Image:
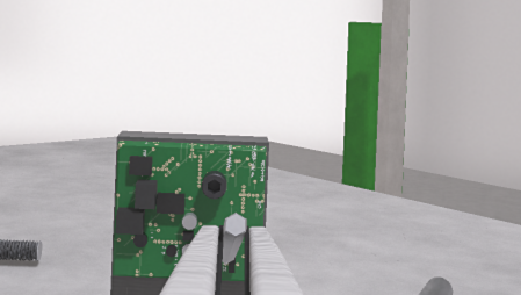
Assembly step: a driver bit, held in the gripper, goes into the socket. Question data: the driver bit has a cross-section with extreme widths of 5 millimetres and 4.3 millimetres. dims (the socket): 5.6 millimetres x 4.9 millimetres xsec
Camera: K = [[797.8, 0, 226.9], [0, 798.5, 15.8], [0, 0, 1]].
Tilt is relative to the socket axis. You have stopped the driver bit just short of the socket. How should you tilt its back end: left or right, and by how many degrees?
Left, 2°
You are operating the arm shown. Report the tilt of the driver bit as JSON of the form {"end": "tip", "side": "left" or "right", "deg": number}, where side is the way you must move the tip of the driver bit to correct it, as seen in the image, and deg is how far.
{"end": "tip", "side": "right", "deg": 2}
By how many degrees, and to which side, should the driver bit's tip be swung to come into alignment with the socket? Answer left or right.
2 degrees, right
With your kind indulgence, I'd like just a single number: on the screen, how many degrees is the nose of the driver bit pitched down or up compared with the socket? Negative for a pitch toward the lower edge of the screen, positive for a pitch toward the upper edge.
-22°
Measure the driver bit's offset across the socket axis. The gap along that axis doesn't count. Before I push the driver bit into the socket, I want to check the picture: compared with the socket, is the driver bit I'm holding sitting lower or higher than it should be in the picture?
lower
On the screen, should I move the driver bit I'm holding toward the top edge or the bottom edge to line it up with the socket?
top
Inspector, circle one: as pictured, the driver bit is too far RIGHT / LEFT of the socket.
Right
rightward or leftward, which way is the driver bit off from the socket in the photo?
rightward
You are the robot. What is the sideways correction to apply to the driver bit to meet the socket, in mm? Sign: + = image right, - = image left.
-5 mm
